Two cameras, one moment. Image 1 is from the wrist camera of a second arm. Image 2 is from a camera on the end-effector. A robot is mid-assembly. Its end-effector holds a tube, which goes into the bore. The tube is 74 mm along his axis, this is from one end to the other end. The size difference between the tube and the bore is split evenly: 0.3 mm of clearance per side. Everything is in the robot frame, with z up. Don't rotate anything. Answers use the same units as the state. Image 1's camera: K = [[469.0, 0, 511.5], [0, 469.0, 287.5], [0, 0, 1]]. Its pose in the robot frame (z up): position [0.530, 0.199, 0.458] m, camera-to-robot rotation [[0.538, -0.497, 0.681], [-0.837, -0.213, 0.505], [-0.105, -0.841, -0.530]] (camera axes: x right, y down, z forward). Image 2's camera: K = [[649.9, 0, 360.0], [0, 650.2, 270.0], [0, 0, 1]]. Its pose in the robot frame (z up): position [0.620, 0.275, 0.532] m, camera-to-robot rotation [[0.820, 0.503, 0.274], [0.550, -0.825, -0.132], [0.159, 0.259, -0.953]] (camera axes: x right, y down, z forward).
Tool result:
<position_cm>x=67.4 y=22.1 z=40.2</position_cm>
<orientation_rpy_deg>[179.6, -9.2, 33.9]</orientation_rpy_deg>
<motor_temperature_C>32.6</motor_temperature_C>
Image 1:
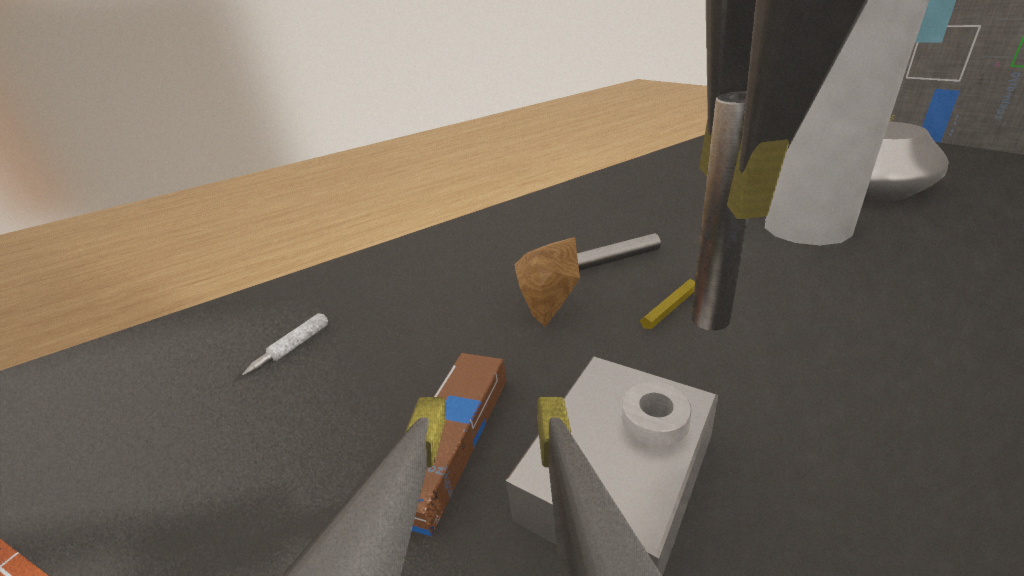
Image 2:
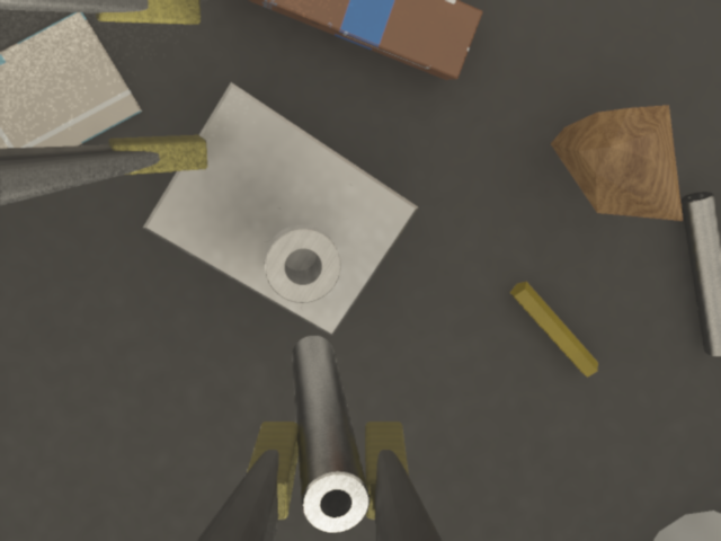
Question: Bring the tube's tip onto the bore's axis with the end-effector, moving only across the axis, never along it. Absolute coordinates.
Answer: x=66.5 y=23.5 z=40.2
